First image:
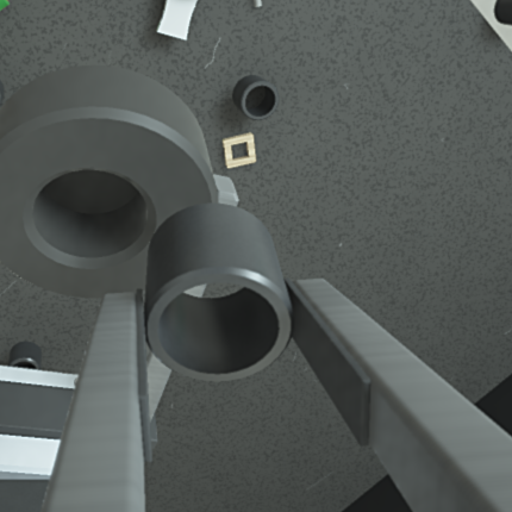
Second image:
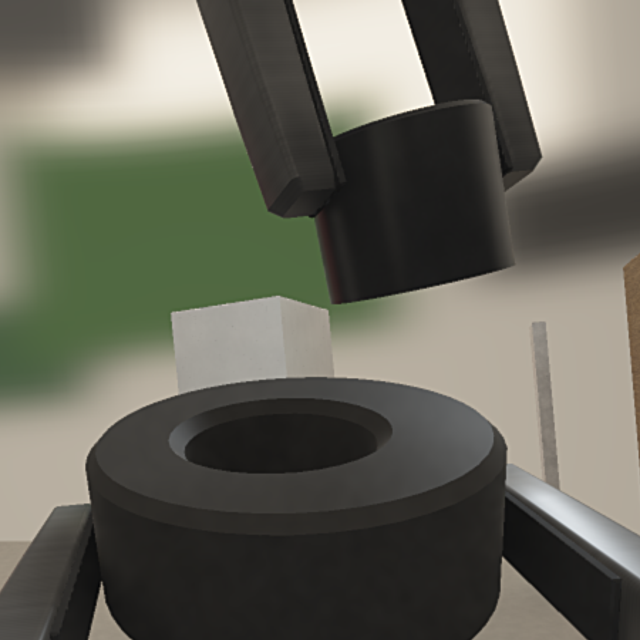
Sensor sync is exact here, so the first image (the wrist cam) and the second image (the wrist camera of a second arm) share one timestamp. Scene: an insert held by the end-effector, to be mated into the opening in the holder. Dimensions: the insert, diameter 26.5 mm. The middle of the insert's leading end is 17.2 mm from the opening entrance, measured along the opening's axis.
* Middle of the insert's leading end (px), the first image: [210, 258]
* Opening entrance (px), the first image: [90, 222]
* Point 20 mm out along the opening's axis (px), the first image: [88, 284]
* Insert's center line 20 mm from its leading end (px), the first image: [217, 322]
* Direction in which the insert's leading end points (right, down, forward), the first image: [0.04, -0.51, 0.86]
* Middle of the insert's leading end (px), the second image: [418, 284]
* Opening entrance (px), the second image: [278, 430]
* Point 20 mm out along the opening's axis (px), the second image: [270, 288]
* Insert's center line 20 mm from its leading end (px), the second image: [395, 148]
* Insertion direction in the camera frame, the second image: [0.09, 0.95, 0.29]
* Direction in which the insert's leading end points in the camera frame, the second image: [0.23, 0.96, 0.16]
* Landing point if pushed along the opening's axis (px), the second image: [418, 394]
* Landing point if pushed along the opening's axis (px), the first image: [200, 206]

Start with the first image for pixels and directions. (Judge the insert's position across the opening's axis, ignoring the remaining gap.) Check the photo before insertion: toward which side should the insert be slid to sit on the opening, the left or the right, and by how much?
The left, 25.8 mm

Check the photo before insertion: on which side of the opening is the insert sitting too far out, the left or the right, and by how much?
The right, 25.8 mm

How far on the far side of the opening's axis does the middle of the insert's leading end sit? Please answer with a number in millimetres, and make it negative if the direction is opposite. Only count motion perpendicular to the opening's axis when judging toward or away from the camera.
-2.0

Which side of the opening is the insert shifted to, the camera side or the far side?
The camera side, 2.0 mm.

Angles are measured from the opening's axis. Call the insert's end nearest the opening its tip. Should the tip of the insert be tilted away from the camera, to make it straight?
No

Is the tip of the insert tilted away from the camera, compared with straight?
Yes

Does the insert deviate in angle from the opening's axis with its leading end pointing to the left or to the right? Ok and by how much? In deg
Right, 5°

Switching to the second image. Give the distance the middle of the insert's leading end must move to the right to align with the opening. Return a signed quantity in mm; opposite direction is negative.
-20.5

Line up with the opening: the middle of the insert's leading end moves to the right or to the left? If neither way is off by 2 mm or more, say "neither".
Left

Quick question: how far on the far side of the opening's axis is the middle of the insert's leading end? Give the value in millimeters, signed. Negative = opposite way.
15.9

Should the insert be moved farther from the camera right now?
No
